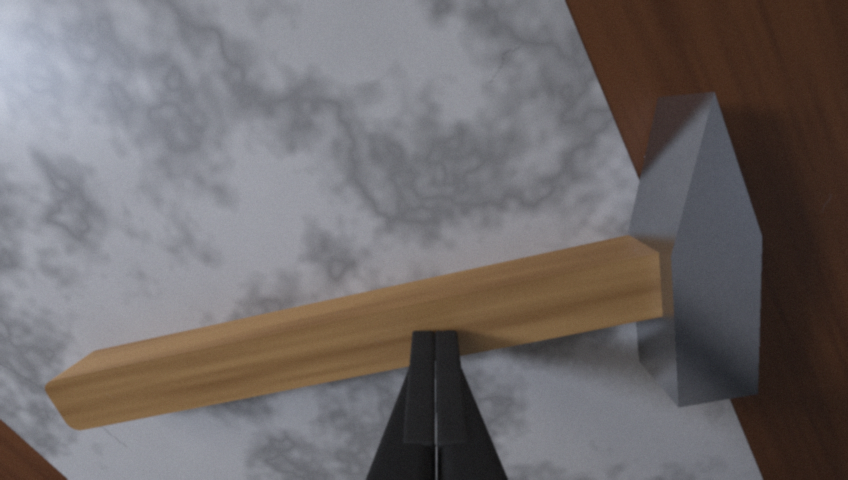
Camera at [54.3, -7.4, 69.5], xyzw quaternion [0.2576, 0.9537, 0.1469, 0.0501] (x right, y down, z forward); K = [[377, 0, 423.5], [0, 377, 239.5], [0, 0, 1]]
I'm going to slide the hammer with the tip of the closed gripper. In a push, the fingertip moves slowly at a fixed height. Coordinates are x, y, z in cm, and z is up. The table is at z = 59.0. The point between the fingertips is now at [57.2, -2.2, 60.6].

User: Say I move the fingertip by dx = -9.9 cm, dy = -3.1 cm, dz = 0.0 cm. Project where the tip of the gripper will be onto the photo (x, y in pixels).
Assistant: [773, 31]

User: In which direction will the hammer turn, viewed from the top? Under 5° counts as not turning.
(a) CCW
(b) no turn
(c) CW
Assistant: c
